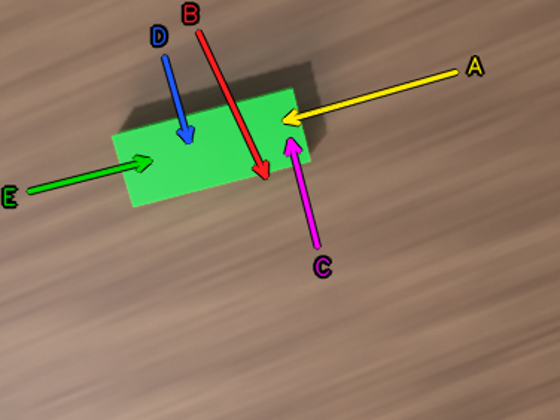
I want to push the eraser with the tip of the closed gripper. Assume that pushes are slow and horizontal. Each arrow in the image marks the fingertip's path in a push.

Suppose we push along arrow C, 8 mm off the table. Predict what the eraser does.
It slides, and turns counterclockwise by about 20° (seen from above).

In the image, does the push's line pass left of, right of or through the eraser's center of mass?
Right of it

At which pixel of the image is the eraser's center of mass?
(213, 146)

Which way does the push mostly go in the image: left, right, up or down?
up

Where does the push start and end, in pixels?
From (317, 246) to (290, 140)
